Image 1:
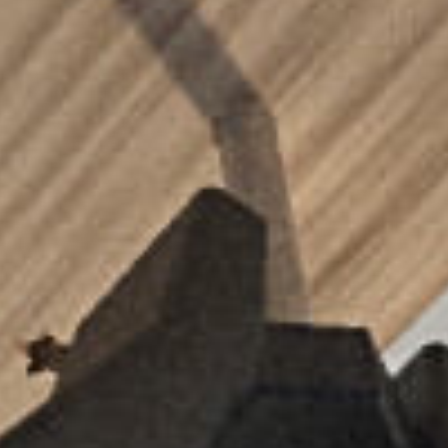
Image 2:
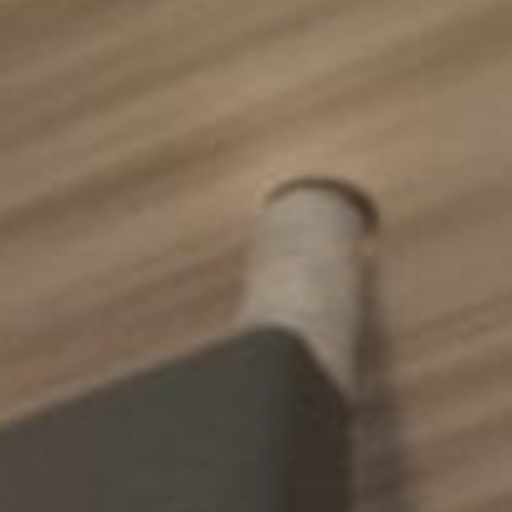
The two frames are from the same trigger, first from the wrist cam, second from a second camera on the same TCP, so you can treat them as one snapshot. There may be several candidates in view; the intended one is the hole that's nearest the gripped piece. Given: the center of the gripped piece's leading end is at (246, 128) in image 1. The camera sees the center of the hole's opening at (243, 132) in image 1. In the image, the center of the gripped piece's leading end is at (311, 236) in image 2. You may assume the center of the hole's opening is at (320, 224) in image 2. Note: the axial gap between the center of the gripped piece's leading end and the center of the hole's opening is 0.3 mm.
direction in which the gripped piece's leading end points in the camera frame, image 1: [-0.11, -0.47, 0.87]
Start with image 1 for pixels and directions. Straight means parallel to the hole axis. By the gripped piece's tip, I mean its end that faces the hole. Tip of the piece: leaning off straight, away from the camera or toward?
Toward
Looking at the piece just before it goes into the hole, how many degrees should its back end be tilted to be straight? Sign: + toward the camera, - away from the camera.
+2.7°
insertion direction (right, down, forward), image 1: [-0.05, -0.43, 0.90]
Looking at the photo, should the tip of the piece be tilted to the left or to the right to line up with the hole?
To the right.
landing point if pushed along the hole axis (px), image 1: (246, 126)
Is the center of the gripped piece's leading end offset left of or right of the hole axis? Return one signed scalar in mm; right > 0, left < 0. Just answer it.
0.2
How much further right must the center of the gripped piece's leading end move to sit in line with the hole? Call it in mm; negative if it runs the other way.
-0.2
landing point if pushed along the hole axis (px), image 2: (311, 231)
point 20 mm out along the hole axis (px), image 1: (248, 269)
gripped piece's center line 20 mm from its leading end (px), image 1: (269, 276)
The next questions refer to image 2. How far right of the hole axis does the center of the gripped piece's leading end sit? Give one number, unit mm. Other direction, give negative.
-0.4
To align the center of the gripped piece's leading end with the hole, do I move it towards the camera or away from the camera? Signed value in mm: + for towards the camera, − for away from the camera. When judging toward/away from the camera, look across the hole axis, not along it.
0.4
